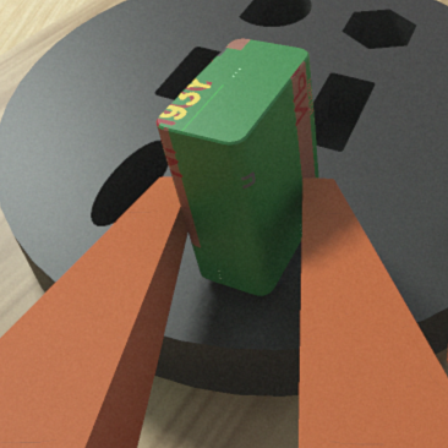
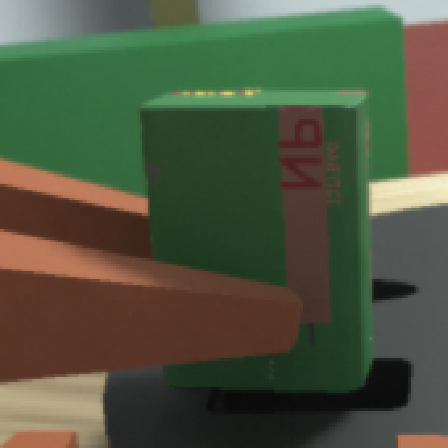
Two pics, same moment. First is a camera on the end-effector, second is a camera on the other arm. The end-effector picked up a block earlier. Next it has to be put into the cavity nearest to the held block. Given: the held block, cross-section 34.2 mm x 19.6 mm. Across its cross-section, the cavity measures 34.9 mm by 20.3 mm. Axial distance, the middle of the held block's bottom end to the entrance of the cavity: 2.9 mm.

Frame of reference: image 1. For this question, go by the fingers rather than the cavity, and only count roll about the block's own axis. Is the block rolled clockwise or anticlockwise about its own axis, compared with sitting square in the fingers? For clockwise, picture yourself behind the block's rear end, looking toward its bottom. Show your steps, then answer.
Across its bottom, its midline runs from (229, 226) to (298, 246)
Square in the fingers, that would run from (225, 237) to (302, 234)
So it's rolled about 23° clockwise
So: Clockwise
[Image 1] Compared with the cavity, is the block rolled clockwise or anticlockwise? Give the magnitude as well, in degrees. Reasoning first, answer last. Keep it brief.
Across its bottom, its midline runs from (229, 226) to (298, 246)
Matched to the cavity, that would run from (228, 227) to (299, 244)
So it's rolled about 3° clockwise
So: Clockwise, 3 degrees
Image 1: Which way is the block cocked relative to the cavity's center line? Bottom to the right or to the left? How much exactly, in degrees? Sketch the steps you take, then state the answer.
Bottom at (263, 235)
30 mm back along its center line: (247, 145)
If it were straight, that would be at (257, 150)
The difference has a component of 10.3 px to the left
At about 4.58 px/mm, that's 10.3 / 4.58 = 2.2 mm
Its rear end leans asin(2.2 / 30) = 4° that way, so its bottom points to the right
So: Right, 4 degrees
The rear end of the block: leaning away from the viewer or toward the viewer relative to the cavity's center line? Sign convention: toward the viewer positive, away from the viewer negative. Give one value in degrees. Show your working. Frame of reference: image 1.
Bottom at (263, 235)
30 mm back along its center line: (247, 145)
If it were straight, that would be at (257, 150)
The difference has a component of 6.6 px away from the viewer
At about 3.16 px/mm, that's 6.6 / 3.16 = 2.1 mm
Its rear end leans asin(2.1 / 30) = 4° that way, so its bottom points toward the viewer
So: -4
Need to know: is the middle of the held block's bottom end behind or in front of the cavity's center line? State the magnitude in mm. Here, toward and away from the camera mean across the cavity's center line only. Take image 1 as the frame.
In front, 6.1 mm
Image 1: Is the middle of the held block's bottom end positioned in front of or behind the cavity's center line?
In front
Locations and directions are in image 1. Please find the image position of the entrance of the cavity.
(275, 223)
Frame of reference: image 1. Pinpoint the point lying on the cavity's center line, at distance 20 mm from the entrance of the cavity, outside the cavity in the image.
(272, 170)
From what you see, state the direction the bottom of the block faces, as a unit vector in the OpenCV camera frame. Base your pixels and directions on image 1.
[0.07, 0.75, 0.66]
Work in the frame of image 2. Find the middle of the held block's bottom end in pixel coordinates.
(271, 370)
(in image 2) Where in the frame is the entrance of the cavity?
(311, 385)
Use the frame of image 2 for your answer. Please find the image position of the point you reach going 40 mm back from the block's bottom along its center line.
(258, 137)
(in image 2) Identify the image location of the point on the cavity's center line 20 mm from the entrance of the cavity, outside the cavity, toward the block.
(301, 277)
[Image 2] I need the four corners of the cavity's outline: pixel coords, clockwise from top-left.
(223, 362), (413, 357), (409, 410), (201, 414)
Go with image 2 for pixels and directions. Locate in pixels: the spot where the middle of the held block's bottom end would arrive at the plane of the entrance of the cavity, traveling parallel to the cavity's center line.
(272, 385)
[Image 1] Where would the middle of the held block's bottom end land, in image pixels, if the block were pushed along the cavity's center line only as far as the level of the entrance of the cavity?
(263, 242)
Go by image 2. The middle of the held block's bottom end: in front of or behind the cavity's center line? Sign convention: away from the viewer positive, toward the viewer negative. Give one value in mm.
1.4
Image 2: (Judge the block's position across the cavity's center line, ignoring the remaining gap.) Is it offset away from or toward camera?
Away
